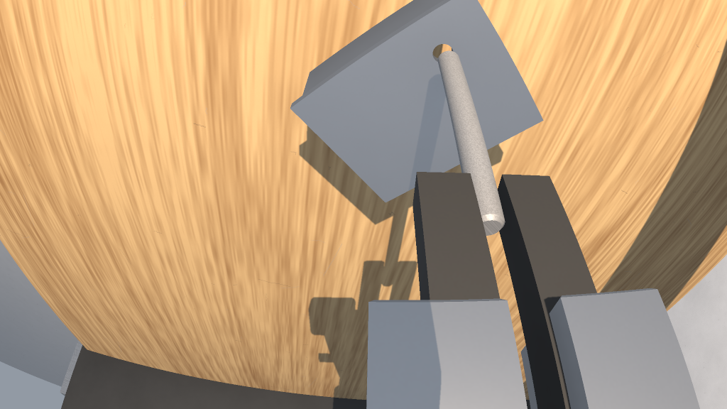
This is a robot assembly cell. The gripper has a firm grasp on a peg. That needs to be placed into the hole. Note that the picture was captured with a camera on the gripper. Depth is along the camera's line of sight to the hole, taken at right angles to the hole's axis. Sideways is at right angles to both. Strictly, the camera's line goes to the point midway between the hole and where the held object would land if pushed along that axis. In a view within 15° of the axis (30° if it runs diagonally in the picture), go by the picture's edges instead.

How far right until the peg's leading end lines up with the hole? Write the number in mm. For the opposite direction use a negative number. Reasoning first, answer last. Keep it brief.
Tip at (448, 58), hole at (443, 53)
Gap along the axis ≈ 9.5 mm
Pushed straight in, it lands at (444, 49)
Its miss has a component of 2.9 px right
Scale that way ≈ 2.46 px/mm
Offset = 2.9 / 2.46 = 1.2 mm
Final answer: -1.2
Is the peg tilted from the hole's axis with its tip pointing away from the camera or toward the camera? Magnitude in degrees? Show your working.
If it were straight, the peg would be seen about 26° from end-on
It's seen about 31° from end-on
Its rear end leans 31 - 26 = 5° away from the camera, so its tip points toward the camera
Final answer: Toward, 5°
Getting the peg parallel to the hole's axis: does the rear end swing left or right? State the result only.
Right
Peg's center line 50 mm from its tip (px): (471, 146)
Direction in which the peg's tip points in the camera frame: [0.03, -0.77, 0.63]
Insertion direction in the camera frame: [0.02, -0.70, 0.71]
